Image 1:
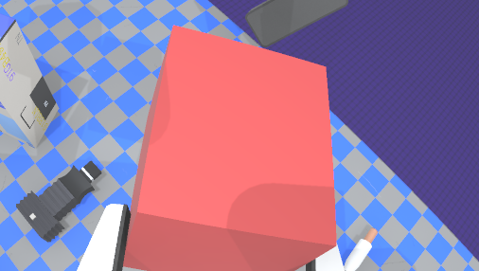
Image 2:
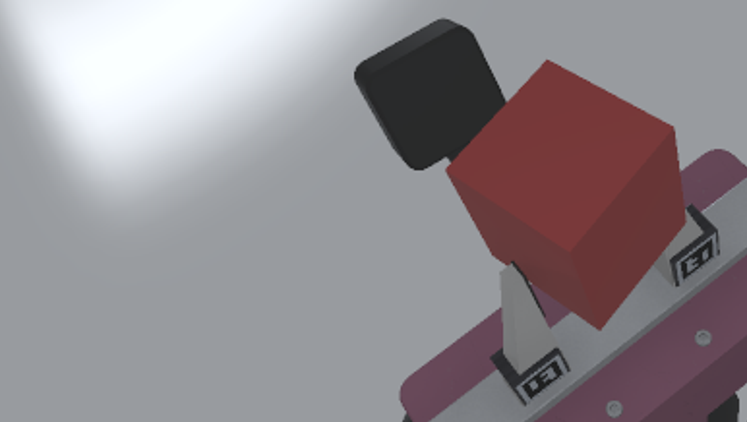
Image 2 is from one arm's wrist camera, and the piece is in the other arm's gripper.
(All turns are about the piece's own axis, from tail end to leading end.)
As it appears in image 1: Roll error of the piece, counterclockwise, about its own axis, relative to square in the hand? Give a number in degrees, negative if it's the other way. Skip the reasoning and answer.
-14
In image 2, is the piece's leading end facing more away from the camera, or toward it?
Toward
